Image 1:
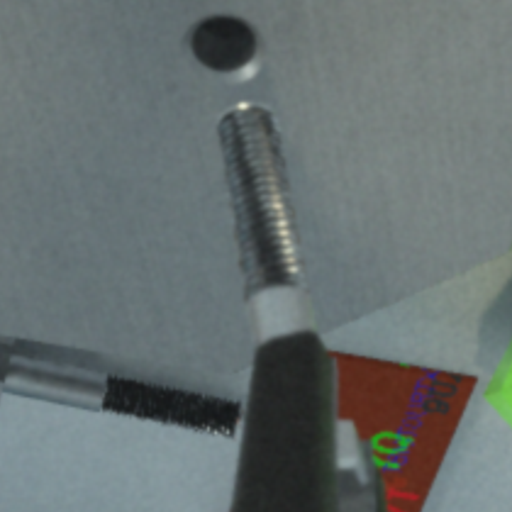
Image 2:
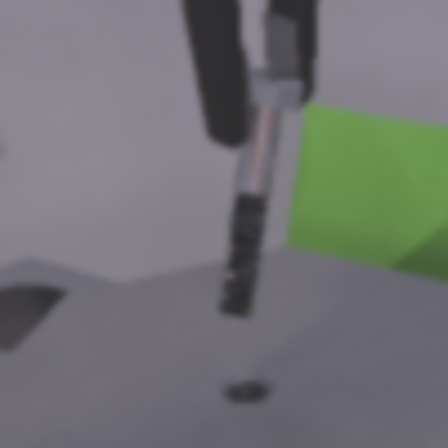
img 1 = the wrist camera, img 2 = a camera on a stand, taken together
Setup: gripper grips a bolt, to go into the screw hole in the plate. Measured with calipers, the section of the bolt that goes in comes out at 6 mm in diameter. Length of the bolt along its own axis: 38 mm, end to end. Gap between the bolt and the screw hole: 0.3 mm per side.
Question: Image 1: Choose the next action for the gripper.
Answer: Tilt the bolt's rear end 12 deg left and 19 deg towards the camera, pivoting on its tip. Shift the bolt 2.7 mm left. Then guide it straight in.
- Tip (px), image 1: [245, 118]
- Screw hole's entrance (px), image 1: [223, 49]
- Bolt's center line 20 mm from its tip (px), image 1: [278, 301]
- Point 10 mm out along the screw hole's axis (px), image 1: [218, 106]
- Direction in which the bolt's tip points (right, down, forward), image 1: [-0.17, -0.84, 0.51]
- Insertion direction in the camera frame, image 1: [0.00, -0.62, 0.78]
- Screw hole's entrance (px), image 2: [247, 388]
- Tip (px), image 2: [234, 316]
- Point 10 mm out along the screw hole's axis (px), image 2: [243, 334]
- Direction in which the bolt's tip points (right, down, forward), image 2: [-0.16, 0.93, 0.34]
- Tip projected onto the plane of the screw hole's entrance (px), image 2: [238, 379]
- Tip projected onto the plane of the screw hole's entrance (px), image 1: [250, 50]

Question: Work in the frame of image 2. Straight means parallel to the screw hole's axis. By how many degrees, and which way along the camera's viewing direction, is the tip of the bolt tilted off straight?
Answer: 19° toward the camera

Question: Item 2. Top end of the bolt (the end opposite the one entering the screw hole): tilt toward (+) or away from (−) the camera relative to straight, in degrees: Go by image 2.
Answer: -19°
